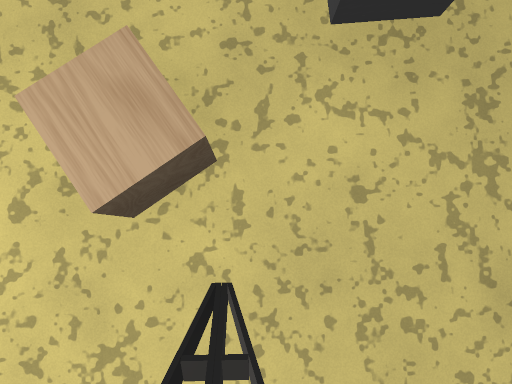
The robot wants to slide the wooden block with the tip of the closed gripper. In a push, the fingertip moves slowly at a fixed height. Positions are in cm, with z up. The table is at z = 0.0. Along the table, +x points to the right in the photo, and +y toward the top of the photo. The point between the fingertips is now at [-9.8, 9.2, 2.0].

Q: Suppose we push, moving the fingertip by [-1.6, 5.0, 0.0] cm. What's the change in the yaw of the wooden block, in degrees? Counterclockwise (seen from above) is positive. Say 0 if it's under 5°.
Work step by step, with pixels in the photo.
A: The push goes from [222, 290] to [181, 153].
In the photo, it goes mostly up.
The center of mass is at [130, 133].
The push's line passes right of the center of mass.
Pushing up, right of the center of mass, turns it counterclockwise.
Answer: 12

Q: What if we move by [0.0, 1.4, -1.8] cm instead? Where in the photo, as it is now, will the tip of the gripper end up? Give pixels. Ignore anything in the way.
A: [226, 247]

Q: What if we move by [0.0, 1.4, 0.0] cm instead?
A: [222, 250]

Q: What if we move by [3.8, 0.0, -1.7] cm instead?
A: [317, 283]

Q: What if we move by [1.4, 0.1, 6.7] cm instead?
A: [276, 358]

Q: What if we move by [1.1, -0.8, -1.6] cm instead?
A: [253, 305]

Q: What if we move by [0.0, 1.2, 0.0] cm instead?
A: [222, 257]
